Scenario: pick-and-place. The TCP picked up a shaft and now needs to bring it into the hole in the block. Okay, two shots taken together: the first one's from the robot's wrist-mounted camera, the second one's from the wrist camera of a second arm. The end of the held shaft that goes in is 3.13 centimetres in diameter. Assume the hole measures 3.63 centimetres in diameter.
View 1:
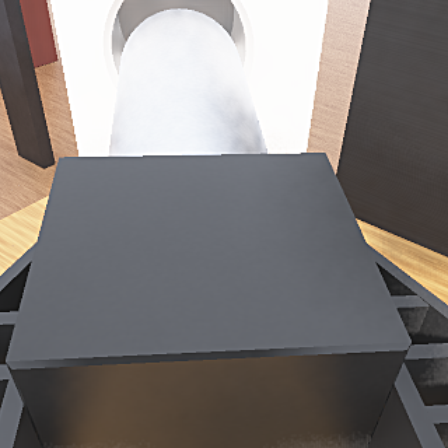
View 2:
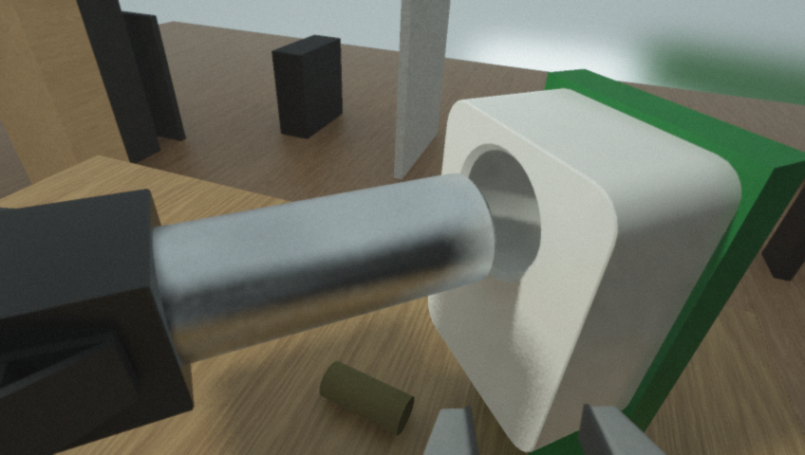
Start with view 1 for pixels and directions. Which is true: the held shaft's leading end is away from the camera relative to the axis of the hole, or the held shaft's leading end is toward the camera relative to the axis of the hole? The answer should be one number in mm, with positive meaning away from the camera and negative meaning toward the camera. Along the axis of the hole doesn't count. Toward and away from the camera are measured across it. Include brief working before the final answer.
View 1: tip at (181, 75), hole at (179, 53)
View 2: tip at (467, 226), hole at (493, 214)
Let g be the gap along the axis, d the offset away from view 1's camera, and s the offset to the right in view 1
s ≈ -0.1 mm
In view 1 it looks 4.9 mm out along the axis: 0.31 g + 0.95 d = 4.9
In view 2 it looks 7.9 mm out along the axis: 0.84 g + 0.31 d - 0.44 s = 7.9
Solving: g = 8.5 mm, d = 2.4 mm
=> 2.4
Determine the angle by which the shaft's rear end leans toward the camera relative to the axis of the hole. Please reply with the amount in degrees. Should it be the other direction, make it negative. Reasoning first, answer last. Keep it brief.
Tip at (181, 75)
50 mm back along its center line: (189, 173)
If it were straight, that would be at (189, 172)
The difference has a component of 0.9 px away from the camera
At about 4.71 px/mm, that's 0.9 / 4.71 = 0.2 mm
Its rear end leans asin(0.2 / 50) = 0° that way
=> 0
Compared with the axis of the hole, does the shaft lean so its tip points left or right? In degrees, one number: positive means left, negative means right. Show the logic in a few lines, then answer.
Tip at (181, 75)
50 mm back along its center line: (189, 173)
If it were straight, that would be at (189, 172)
The difference has a component of 0.1 px left
At about 5.13 px/mm, that's 0.1 / 5.13 = 0.0 mm
Its rear end leans asin(0.0 / 50) = 0° that way
=> 0
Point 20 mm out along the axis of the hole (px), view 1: (182, 82)
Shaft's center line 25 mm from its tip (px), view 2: (386, 245)
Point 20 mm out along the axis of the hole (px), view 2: (432, 227)
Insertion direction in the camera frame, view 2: [0.91, -0.20, 0.35]
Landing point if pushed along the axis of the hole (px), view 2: (492, 221)
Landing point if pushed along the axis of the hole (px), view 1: (180, 63)
